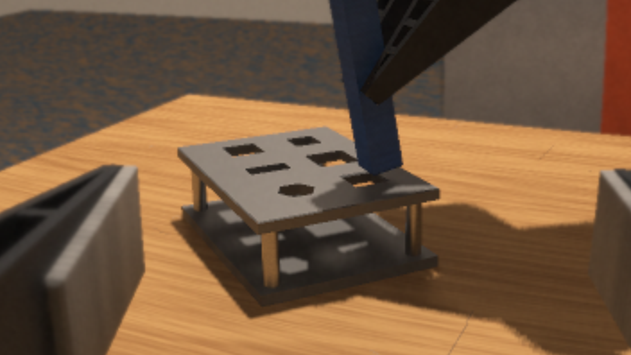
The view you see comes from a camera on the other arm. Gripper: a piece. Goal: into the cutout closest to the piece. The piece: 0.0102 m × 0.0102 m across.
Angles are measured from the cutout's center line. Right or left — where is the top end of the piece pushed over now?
It is pushed over to the left.
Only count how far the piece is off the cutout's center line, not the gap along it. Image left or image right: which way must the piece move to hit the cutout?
Image left
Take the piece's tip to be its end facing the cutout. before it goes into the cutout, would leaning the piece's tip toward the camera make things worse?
no
